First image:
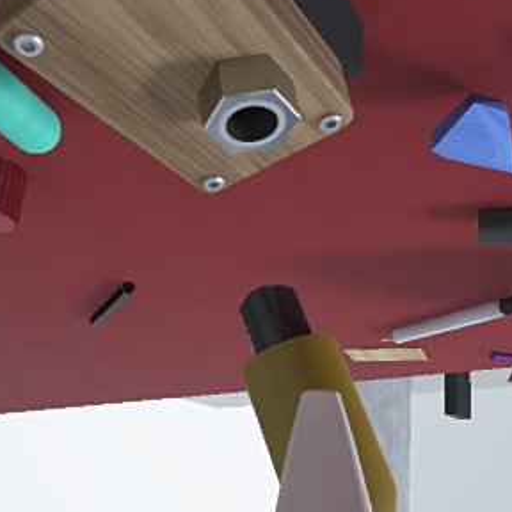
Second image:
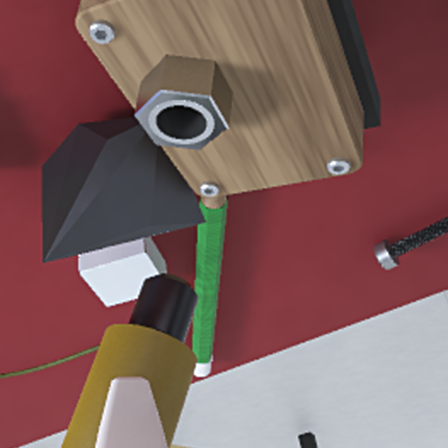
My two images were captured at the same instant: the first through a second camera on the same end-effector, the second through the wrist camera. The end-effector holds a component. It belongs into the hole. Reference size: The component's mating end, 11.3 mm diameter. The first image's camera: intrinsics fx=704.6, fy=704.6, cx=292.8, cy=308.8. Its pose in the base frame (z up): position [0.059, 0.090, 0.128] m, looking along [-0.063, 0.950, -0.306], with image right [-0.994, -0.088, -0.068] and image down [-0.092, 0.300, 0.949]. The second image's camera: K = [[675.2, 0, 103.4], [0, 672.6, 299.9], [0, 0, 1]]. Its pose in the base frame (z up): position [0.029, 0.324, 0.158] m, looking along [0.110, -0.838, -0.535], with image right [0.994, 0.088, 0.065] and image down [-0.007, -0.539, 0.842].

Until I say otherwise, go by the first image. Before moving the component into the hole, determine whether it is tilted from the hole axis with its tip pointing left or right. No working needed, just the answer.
Left
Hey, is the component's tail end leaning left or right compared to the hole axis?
Right
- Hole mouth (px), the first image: (252, 124)
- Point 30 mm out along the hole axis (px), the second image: (163, 238)
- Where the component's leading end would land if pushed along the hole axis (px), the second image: (196, 122)
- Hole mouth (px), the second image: (181, 122)
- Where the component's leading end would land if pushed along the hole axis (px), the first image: (237, 128)
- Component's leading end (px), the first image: (265, 294)
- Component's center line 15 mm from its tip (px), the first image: (291, 364)
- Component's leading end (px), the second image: (173, 284)
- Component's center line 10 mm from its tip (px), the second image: (157, 328)
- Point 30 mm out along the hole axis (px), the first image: (273, 243)
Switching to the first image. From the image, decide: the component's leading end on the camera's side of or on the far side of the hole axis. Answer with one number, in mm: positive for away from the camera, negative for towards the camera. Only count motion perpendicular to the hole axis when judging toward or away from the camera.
0.5
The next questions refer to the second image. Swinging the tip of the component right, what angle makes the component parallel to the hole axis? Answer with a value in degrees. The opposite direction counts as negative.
-10
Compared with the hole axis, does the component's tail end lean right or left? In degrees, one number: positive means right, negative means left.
-10
